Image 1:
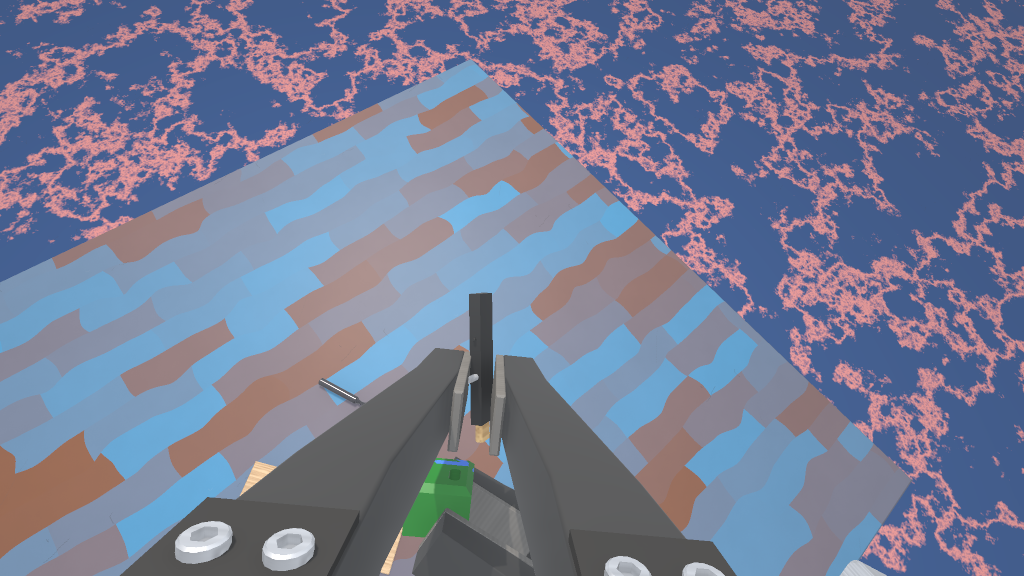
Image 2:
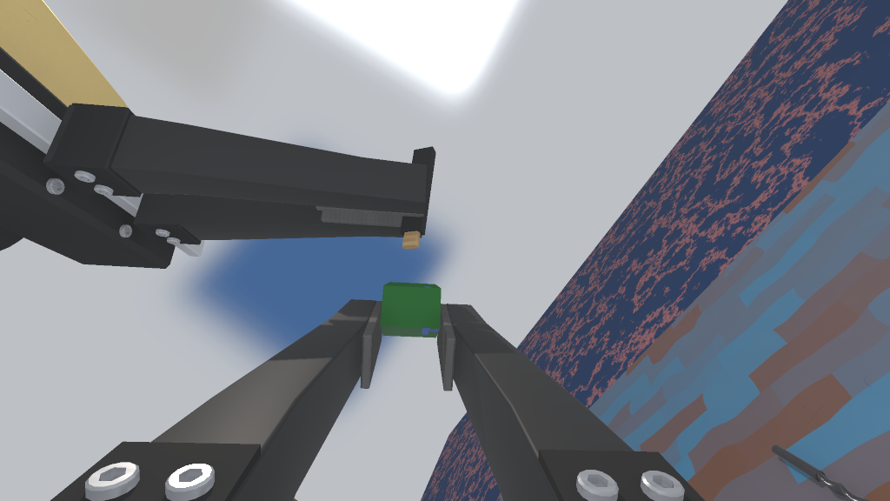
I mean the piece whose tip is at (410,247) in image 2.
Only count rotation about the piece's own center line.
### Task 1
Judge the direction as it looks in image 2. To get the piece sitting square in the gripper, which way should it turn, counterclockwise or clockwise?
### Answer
Clockwise

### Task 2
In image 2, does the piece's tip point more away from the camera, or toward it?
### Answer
Toward
